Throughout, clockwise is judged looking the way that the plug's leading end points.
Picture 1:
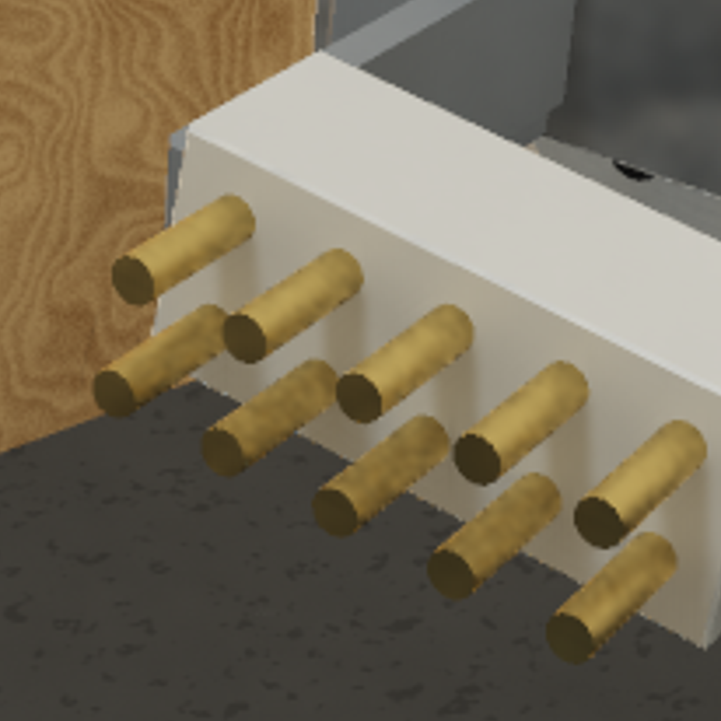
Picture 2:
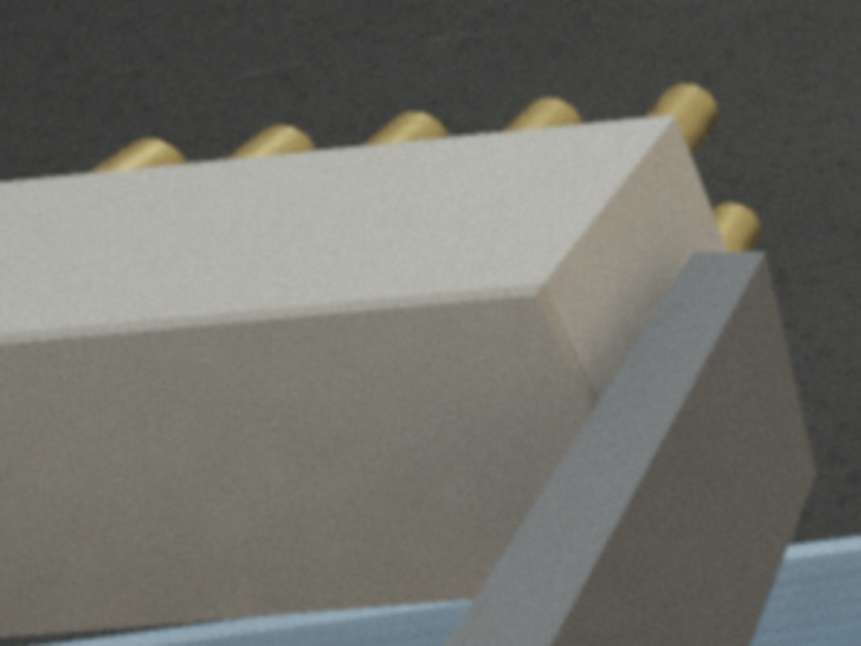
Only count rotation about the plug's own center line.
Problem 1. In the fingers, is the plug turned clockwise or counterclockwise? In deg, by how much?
6 deg counterclockwise
